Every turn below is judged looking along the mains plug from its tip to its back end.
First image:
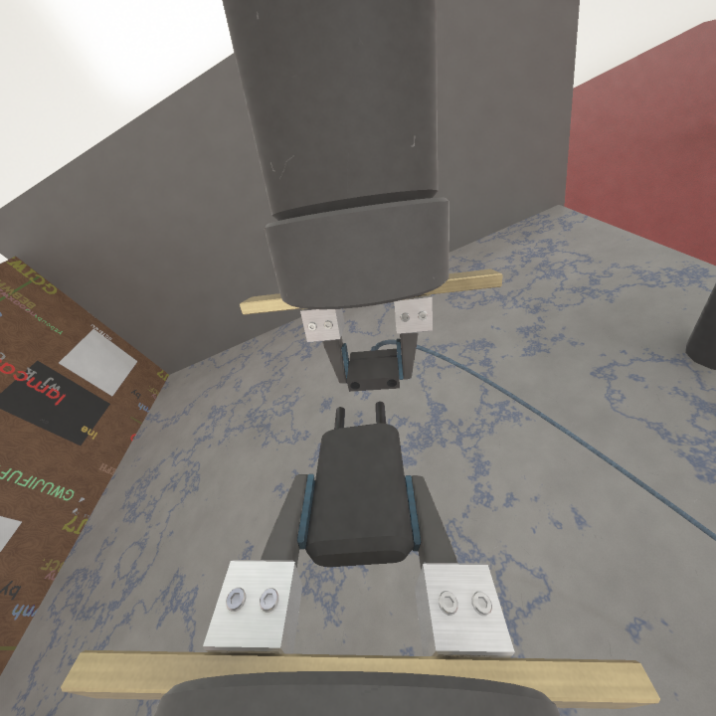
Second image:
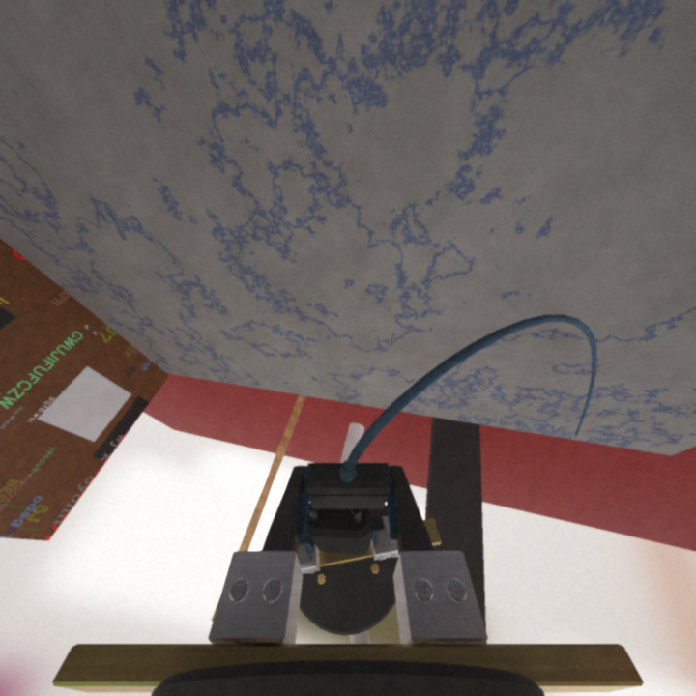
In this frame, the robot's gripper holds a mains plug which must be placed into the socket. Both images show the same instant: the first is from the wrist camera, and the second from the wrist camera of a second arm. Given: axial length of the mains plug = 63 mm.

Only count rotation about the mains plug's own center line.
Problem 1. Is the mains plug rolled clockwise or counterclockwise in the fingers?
Clockwise
